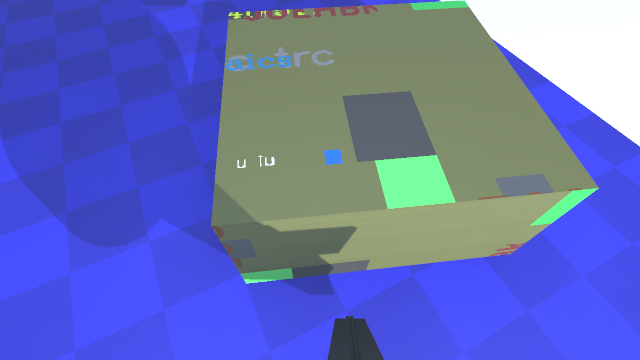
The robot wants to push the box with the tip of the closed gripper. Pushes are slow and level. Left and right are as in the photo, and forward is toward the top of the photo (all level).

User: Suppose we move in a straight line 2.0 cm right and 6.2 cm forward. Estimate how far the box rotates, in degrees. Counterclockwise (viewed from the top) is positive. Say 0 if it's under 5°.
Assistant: 11

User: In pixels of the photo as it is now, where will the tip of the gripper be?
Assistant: (388, 173)

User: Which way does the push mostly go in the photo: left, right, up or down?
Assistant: up

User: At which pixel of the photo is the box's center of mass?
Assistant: (364, 129)

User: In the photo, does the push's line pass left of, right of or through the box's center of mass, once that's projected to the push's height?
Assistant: Right of it

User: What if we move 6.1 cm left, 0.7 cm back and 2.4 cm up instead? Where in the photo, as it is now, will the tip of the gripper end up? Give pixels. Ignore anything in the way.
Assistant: (111, 344)

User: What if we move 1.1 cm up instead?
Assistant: (352, 322)

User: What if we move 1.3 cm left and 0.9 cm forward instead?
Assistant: (309, 298)

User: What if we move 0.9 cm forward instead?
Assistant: (347, 299)

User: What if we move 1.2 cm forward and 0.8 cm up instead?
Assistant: (349, 283)

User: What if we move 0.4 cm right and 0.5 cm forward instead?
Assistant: (360, 313)
